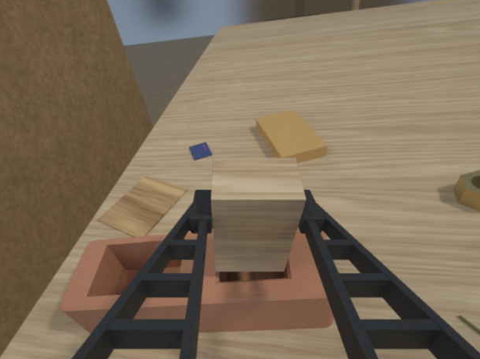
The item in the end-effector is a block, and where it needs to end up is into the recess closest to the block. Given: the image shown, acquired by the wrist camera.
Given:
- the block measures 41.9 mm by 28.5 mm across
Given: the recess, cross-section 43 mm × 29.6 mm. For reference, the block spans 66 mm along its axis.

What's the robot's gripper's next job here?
Swing the block's top 8 degrees left and 5 degrees away from the camera, pivoting on its tip. Move the block 1.3 mm right and 2.0 mm towards the camera. Then guide it straight in.
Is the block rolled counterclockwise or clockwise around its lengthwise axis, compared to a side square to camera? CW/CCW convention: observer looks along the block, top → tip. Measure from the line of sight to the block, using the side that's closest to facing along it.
counterclockwise
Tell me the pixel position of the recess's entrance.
(251, 258)
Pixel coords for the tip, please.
(248, 251)
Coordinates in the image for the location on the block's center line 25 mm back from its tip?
(251, 228)
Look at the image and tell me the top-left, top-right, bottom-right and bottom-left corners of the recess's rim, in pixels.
(220, 242), (282, 237), (288, 276), (218, 280)
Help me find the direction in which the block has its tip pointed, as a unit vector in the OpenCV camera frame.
[0.00, 0.67, 0.75]
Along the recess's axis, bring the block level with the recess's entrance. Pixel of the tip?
(249, 256)
